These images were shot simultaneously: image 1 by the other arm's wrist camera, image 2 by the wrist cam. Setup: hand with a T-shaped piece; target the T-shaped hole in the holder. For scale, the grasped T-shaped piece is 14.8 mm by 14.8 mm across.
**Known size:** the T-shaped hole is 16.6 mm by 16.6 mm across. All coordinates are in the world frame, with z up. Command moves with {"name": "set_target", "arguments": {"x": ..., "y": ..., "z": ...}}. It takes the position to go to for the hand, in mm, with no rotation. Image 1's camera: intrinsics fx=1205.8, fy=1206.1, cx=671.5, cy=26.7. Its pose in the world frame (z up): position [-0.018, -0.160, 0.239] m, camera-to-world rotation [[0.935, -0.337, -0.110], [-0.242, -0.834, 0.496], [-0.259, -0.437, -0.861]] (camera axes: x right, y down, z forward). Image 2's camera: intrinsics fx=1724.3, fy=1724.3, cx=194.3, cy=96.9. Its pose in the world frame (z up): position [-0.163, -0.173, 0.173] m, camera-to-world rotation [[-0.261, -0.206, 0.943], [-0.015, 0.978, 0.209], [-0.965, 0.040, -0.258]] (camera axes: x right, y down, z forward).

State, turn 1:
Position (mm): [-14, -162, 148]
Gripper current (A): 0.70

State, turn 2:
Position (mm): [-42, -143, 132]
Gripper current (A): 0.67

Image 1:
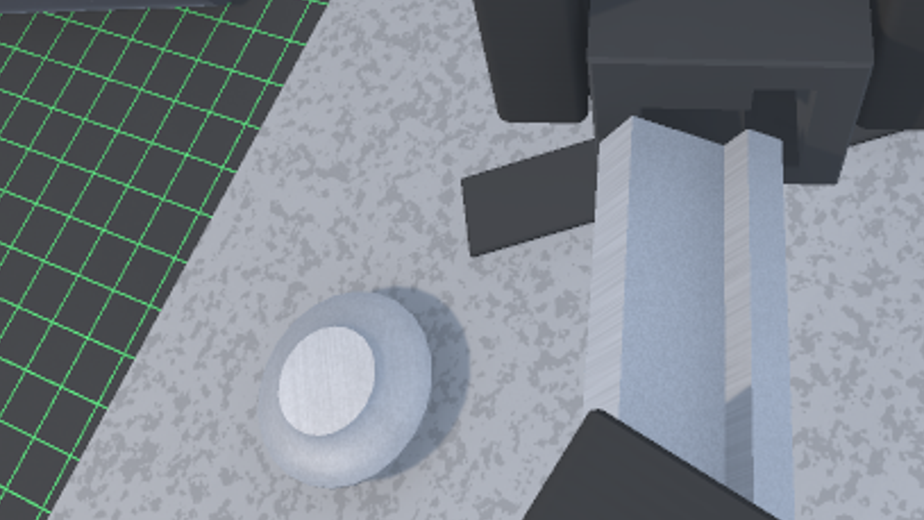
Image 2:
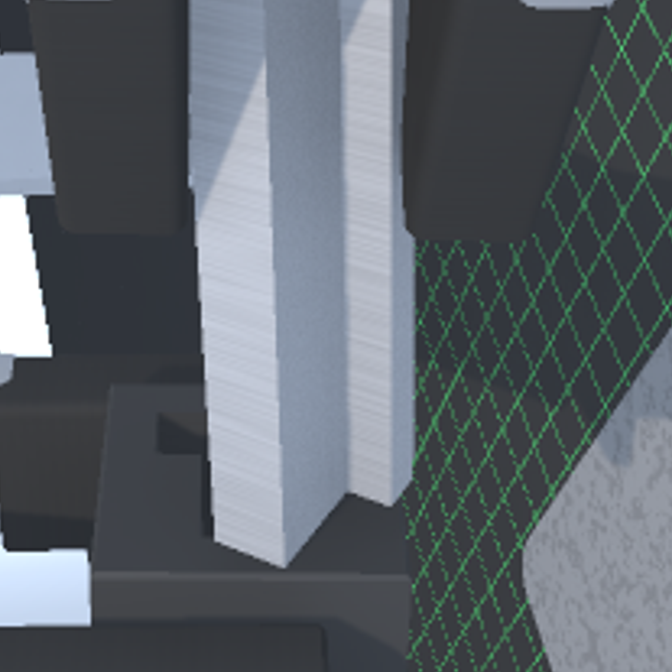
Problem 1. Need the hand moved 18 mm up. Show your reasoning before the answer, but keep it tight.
Now at [-42, -143, 132]
Move by [0, 0, 18]
x: -42 + 0 = -42
y: -143 + 0 = -143
z: 132 + 18 = 150
=> {"name": "set_target", "arguments": {"x": -42, "y": -143, "z": 150}}

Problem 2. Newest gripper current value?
0.67 A

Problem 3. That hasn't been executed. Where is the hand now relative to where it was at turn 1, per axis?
[-28, 19, -16]

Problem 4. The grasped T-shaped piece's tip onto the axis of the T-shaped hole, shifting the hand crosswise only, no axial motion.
{"name": "set_target", "arguments": {"x": -37, "y": -144, "z": 134}}
